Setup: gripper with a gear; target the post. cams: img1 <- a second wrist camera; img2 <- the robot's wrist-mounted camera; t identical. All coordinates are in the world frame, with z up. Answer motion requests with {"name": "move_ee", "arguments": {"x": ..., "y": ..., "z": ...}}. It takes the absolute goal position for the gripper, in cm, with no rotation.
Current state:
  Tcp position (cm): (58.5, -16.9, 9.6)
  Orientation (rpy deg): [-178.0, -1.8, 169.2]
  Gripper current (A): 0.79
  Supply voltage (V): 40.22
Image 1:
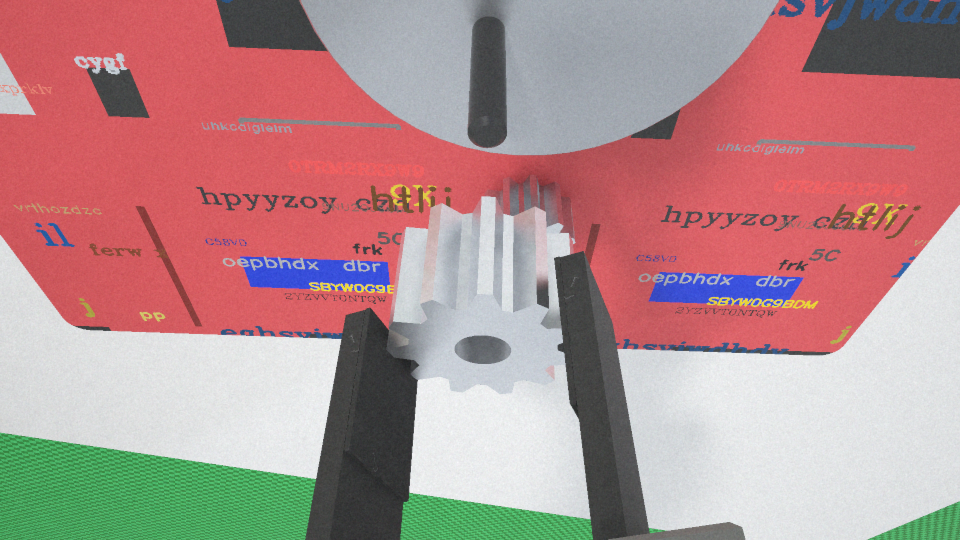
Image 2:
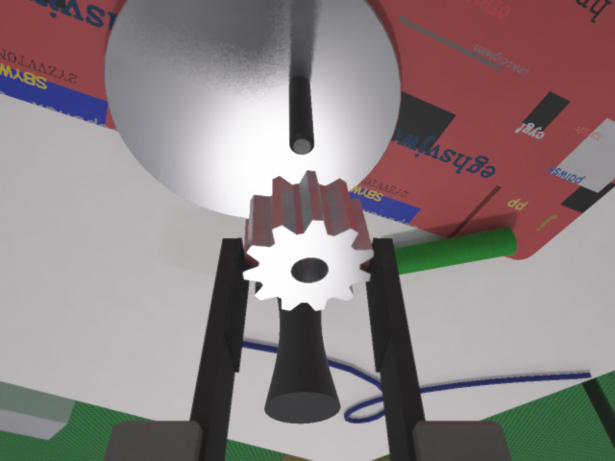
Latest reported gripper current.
0.79 A
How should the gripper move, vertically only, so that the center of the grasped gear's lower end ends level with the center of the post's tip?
{"name": "move_ee", "arguments": {"x": 58.5, "y": -16.9, "z": 6.2}}
